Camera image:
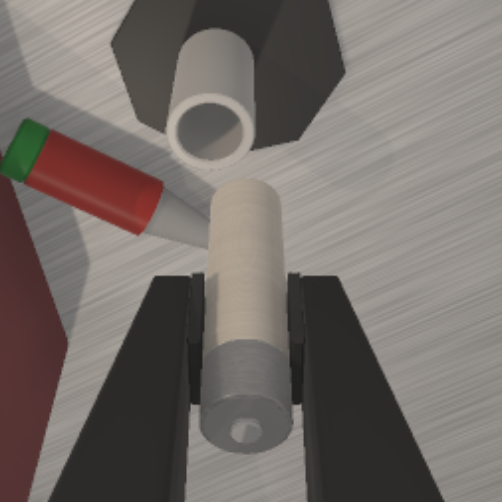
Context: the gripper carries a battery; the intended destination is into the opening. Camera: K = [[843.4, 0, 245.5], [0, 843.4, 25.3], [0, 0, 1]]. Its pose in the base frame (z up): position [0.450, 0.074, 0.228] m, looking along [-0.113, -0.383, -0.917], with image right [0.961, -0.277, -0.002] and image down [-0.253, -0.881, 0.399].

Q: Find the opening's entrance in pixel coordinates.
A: x=210, y=133
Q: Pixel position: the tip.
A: x=246, y=204
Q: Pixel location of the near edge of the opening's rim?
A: x=211, y=104
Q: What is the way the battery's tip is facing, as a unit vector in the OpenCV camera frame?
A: [0.00, -0.48, 0.88]
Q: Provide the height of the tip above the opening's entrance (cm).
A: 4.2 cm
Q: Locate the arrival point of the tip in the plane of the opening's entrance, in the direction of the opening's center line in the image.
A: x=246, y=103
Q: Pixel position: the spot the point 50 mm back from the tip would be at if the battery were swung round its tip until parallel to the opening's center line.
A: x=245, y=404
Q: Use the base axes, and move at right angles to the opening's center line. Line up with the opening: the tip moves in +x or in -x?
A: -x
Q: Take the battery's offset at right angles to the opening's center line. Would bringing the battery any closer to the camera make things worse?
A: Yes
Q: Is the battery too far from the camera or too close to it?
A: Too close to the camera, by 9 mm.
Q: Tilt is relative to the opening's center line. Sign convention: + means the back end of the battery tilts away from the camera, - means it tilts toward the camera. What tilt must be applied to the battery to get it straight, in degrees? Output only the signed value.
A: -5
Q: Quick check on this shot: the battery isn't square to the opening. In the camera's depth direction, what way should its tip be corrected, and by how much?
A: Away from the camera, 5°
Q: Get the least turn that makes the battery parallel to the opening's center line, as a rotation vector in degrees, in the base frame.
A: [-5, 1, 0]
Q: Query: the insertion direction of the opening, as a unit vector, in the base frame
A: [0.00, 0.00, -1.00]
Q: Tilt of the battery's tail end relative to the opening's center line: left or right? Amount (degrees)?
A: 0°
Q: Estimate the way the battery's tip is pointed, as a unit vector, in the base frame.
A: [0.02, 0.09, -1.00]
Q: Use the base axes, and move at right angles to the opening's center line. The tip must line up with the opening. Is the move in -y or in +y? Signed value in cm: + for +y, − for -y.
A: -0.6
